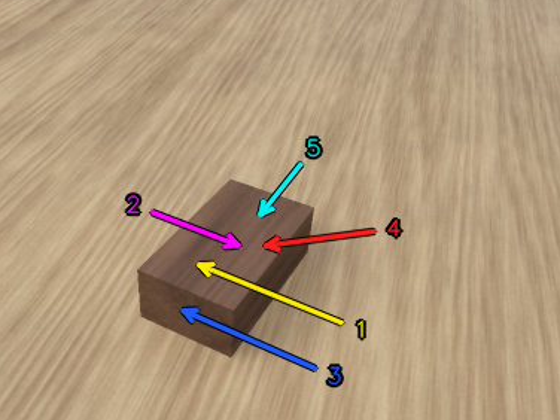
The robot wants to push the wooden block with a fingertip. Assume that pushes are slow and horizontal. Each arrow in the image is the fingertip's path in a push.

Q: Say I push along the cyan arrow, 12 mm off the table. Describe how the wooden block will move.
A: It slides along with almost no turn.
